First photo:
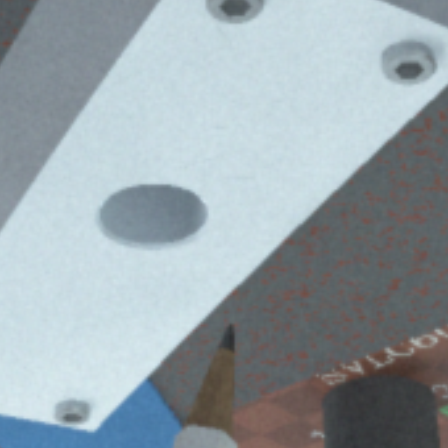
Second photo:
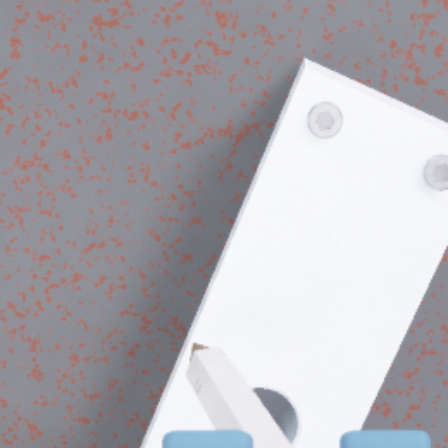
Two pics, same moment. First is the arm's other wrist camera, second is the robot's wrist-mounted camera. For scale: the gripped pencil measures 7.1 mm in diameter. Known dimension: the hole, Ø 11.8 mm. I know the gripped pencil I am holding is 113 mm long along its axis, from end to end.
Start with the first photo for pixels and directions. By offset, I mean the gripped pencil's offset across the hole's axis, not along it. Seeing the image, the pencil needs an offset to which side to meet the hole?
The left
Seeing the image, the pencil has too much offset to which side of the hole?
The right
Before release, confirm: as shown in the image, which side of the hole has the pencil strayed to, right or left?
Right
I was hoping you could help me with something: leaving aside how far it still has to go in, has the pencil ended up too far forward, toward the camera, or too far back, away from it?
back
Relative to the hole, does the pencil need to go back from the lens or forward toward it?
Forward toward the lens, 14.7 mm.
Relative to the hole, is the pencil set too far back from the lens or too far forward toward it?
Too far back from the lens, 14.7 mm.
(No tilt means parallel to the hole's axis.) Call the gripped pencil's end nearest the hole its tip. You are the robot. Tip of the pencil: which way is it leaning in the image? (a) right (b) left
a
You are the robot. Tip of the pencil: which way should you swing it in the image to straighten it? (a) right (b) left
b
